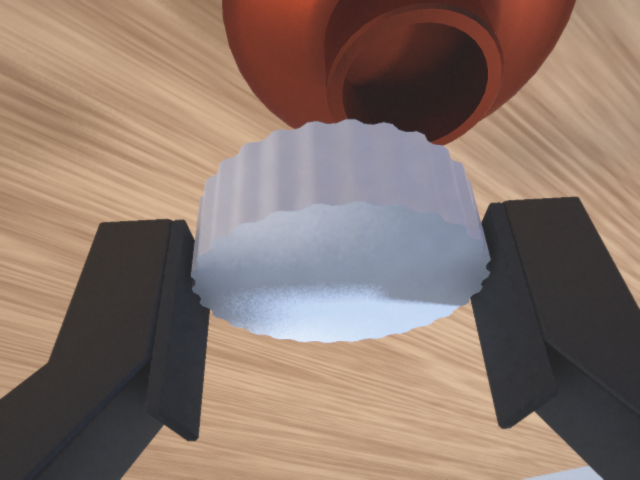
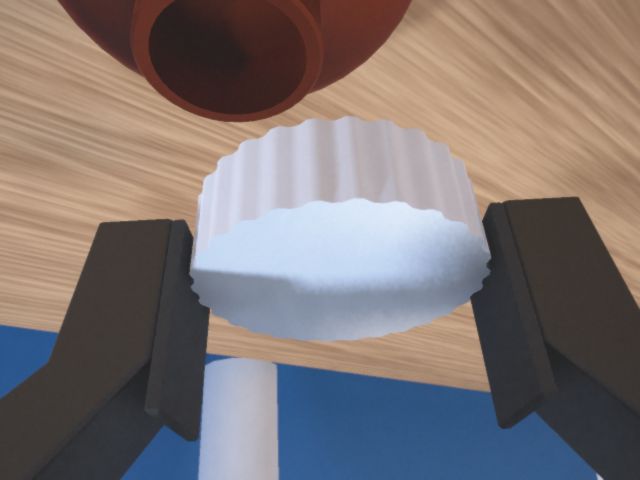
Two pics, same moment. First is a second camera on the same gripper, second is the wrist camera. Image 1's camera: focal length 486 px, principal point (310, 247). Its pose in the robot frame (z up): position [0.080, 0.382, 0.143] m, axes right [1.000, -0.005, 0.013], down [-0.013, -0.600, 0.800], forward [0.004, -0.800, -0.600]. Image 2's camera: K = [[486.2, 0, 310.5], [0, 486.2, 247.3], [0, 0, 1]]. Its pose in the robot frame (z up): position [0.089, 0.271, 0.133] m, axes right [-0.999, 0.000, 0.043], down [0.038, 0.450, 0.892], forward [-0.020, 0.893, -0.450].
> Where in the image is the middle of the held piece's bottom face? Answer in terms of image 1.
(334, 219)
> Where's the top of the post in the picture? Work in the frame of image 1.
(413, 91)
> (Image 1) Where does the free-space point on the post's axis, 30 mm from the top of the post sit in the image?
(443, 221)
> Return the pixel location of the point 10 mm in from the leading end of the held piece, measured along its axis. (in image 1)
(339, 282)
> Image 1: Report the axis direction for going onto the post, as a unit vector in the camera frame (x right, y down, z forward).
[-0.01, -0.80, 0.60]
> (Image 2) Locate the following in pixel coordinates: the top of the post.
(229, 60)
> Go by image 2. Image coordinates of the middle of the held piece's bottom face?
(334, 217)
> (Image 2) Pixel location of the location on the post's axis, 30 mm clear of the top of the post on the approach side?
(222, 218)
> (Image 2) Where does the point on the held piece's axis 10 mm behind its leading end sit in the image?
(338, 281)
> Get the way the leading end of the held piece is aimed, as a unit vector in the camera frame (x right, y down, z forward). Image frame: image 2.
[-0.03, -0.85, 0.53]
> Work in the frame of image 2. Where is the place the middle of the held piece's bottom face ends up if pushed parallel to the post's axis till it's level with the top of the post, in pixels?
(322, 61)
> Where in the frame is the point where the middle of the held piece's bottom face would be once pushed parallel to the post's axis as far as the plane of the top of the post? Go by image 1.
(327, 89)
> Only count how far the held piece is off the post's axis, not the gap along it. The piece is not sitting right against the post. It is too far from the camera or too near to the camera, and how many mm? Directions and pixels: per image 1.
Too near to the camera, by 4.0 mm.
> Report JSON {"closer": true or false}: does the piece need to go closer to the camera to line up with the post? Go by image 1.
{"closer": false}
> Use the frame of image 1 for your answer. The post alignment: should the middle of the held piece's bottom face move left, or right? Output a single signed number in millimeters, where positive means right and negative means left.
14.9
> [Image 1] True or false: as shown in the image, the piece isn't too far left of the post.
False
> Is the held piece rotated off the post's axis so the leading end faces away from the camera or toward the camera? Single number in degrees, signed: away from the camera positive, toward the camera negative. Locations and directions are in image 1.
-5
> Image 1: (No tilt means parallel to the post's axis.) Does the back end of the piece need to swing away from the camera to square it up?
No
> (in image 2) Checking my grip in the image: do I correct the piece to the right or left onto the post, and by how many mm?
Left, 15.4 mm
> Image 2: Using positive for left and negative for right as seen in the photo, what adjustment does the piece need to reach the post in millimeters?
+15.4 mm
